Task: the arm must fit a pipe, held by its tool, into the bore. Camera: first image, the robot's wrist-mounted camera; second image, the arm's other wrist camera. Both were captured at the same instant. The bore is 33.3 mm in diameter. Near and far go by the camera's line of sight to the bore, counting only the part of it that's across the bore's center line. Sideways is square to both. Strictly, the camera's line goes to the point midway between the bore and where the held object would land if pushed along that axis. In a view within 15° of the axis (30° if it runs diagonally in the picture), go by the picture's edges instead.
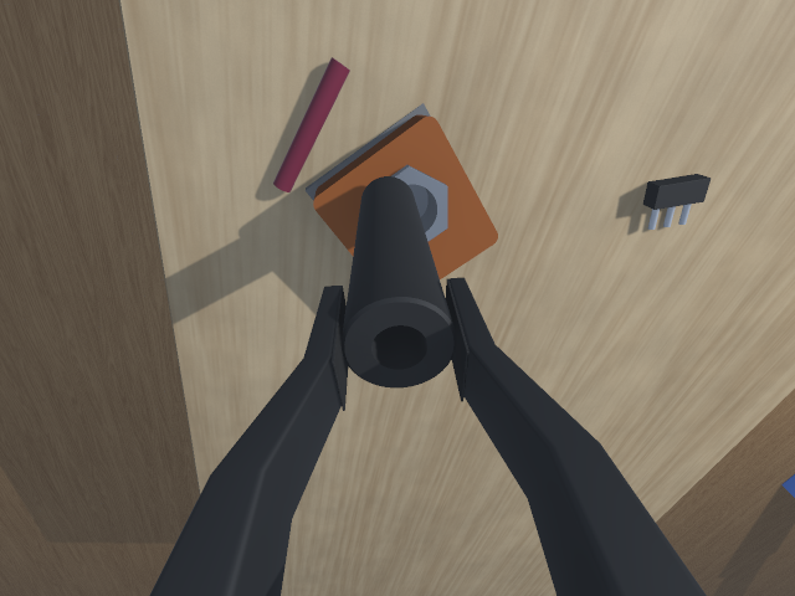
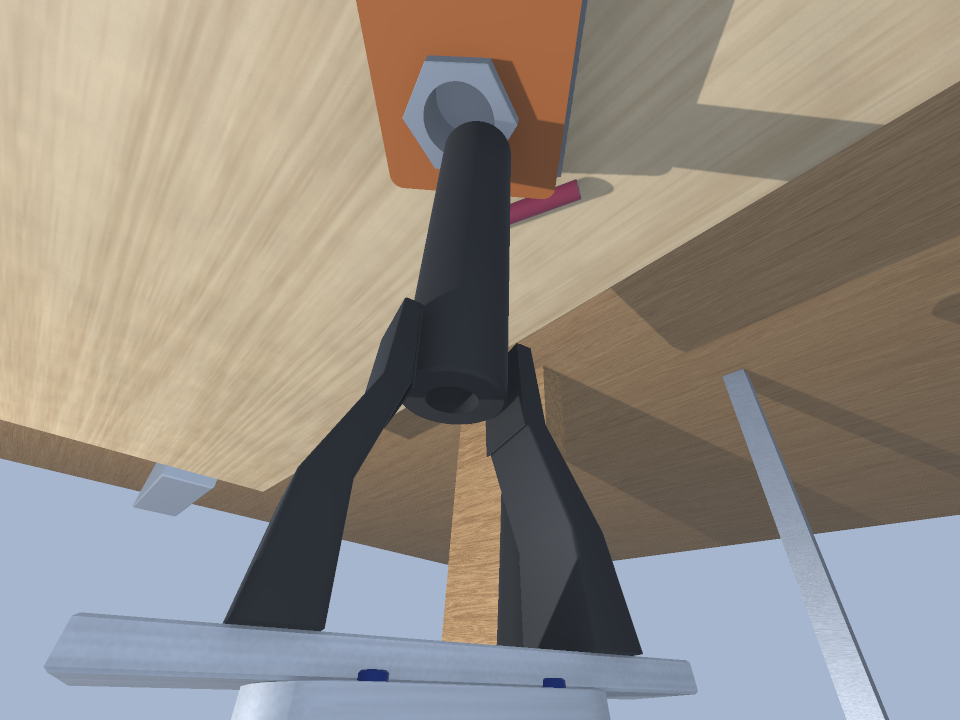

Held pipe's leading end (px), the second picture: x=477, y=156
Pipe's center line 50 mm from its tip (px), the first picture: x=390, y=234
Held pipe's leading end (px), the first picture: x=388, y=203
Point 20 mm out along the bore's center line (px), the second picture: x=449, y=143
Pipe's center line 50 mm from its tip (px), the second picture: x=470, y=220
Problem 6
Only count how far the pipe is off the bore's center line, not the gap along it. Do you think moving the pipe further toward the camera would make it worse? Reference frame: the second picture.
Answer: No
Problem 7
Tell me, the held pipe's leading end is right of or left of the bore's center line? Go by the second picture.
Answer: Right
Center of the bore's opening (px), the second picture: x=458, y=122
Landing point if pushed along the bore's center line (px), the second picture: x=478, y=152
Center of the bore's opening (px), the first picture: x=411, y=211
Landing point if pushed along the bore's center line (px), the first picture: x=387, y=202
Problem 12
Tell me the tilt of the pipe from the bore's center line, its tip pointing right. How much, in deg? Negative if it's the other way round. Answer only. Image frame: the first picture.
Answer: 6.4
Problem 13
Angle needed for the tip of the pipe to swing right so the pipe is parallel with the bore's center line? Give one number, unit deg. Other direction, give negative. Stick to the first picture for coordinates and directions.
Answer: -6.4
